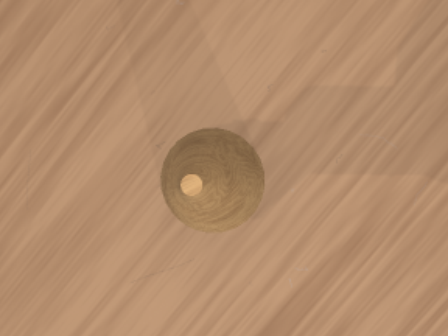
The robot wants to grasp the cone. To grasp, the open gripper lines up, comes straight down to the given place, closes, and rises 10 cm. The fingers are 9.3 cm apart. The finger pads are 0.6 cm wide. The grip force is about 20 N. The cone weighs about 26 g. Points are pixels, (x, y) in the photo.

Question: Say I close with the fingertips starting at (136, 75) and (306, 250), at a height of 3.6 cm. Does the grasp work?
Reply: No.
